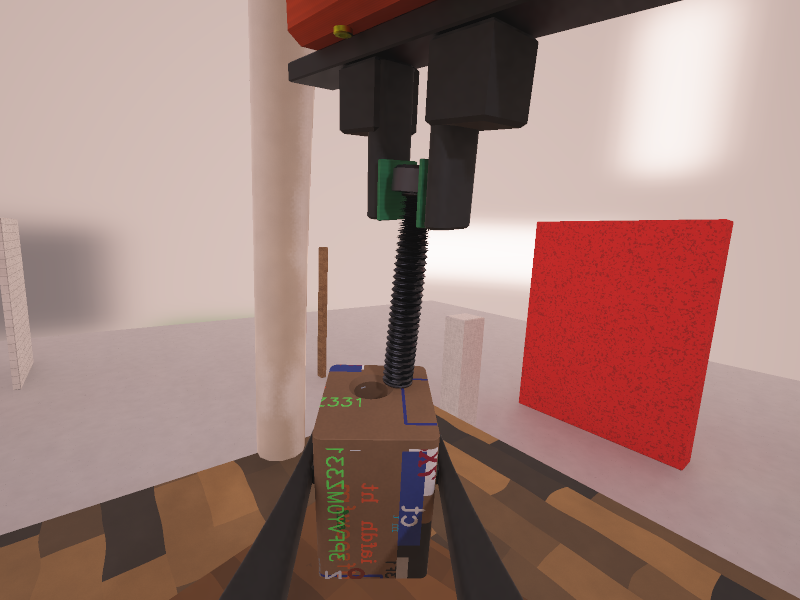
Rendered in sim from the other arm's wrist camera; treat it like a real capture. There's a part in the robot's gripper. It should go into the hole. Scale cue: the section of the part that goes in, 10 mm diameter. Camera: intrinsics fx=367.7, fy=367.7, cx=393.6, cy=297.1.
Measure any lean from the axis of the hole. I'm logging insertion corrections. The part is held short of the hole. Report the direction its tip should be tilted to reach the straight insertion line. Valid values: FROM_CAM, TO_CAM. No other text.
FROM_CAM
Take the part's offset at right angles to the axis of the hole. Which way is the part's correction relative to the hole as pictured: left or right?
Left
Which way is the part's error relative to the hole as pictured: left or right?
Right
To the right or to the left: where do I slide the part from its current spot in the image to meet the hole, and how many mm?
To the left, 8.3 mm
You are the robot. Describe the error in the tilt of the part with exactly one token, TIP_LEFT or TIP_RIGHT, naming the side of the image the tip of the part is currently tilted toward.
TIP_LEFT
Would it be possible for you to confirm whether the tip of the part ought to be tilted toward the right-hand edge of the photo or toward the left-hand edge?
It ought to be tilted toward the right-hand edge.
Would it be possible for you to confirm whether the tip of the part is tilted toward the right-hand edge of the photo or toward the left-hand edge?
It is tilted toward the left-hand edge.
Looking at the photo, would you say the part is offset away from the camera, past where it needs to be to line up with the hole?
Yes
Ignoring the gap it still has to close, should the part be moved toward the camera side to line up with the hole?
Yes
